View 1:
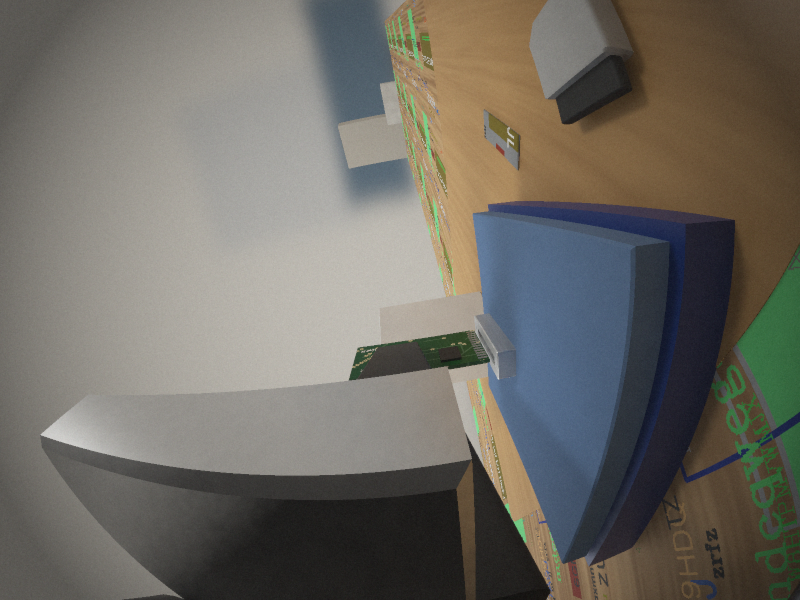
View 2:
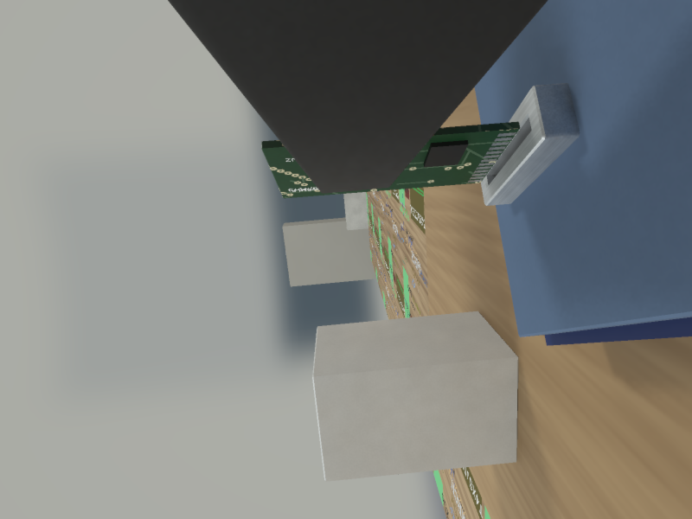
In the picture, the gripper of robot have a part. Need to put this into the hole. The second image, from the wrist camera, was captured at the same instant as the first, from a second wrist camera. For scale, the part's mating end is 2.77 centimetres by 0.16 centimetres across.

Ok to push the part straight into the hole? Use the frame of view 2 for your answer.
Yes. It's lined up and straight, so push it straight in.
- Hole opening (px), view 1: [484, 344]
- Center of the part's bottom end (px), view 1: [481, 344]
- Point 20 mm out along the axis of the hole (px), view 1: [436, 352]
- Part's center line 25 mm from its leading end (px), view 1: [420, 354]
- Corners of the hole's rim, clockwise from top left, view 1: [476, 327], [494, 357], [494, 364], [477, 333]
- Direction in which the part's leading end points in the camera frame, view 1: [0.99, -0.15, -0.06]
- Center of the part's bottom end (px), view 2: [497, 156]
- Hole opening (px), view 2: [504, 155]
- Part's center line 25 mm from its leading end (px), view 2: [391, 164]
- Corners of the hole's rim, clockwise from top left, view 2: [527, 116], [530, 129], [486, 185], [484, 175]
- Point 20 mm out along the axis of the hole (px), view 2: [419, 163]
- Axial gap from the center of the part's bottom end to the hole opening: 1.5 mm
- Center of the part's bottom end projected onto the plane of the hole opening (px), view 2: [504, 155]
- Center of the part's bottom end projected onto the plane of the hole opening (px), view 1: [484, 343]
